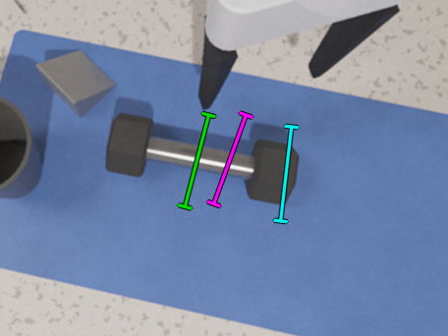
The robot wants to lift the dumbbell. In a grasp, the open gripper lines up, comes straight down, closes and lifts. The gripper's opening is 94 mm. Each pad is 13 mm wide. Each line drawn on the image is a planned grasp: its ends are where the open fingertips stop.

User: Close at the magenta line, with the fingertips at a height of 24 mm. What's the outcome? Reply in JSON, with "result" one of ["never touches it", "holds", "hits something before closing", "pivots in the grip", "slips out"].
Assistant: {"result": "pivots in the grip"}
